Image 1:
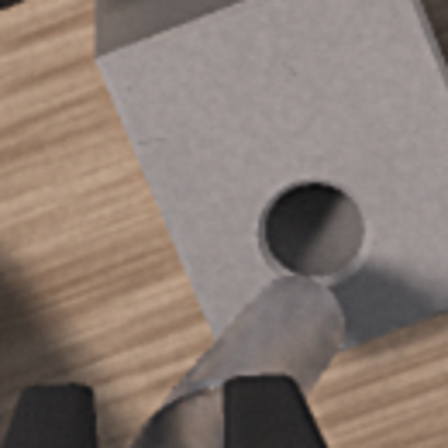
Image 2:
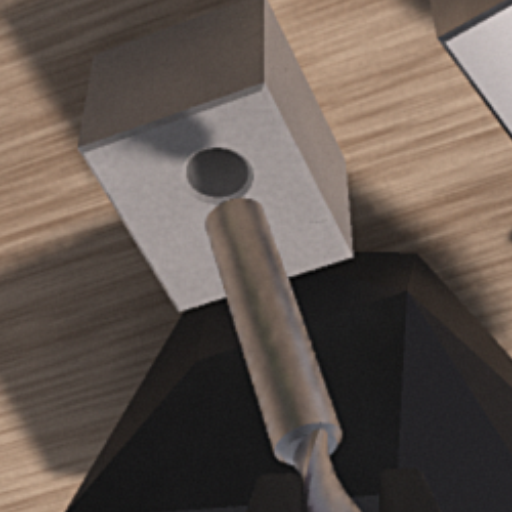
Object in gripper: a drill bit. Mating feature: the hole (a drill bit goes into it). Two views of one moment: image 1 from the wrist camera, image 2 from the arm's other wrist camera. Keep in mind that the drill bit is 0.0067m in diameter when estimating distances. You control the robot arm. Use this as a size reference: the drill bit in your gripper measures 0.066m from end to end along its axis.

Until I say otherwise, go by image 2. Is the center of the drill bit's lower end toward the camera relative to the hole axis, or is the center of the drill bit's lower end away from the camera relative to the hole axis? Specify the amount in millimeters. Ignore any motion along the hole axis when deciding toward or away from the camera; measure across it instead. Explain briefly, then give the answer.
Image 2: leading end at (233, 214), hole at (217, 175)
Image 1: leading end at (297, 321), hole at (315, 233)
Let g be the gap along the axis, d the offset away from image 2's camera, and s the offset to the right in image 2
s ≈ 1.9 mm
In image 2 it looks 4.1 mm out along the axis: 0.61 g + 0.79 d - 0.01 s = 4.1
In image 1 it looks 5.5 mm out along the axis: 0.37 g - 0.89 d - 0.26 s = 5.5
Solving: g = 10.1 mm, d = -2.6 mm
=> 2.6 mm toward

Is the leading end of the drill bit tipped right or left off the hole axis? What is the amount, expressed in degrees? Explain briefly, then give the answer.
Leading end at (233, 214)
30 mm back along its center line: (310, 450)
If it were straight, that would be at (228, 423)
The difference has a component of 84.5 px right
At about 10.83 px/mm, that's 84.5 / 10.83 = 7.8 mm
Its tail end leans asin(7.8 / 30) = 15° that way, so its leading end points left
=> 15° left

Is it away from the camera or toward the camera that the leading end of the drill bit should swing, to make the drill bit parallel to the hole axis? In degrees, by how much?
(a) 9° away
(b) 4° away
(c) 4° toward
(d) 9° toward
a
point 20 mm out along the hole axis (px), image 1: (343, 349)
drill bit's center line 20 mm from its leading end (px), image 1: (241, 396)
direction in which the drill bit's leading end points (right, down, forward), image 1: [0.29, 0.00, 0.96]
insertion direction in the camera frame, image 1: [0.04, -0.18, 0.98]
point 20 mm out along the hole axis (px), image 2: (212, 294)
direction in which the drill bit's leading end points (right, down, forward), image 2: [-0.25, -0.68, 0.69]
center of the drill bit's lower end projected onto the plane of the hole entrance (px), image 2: (234, 158)
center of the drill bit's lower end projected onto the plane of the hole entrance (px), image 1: (286, 265)

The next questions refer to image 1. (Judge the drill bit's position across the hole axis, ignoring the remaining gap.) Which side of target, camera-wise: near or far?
Far.

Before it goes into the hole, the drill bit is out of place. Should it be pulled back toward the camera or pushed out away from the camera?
Pulled back
